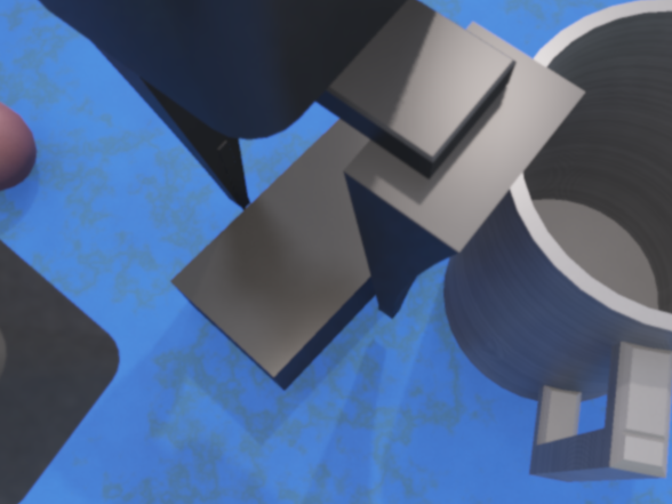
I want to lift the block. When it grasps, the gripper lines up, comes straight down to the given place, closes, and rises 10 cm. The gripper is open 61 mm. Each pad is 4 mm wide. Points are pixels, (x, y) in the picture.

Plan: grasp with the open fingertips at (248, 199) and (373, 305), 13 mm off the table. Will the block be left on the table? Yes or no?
No
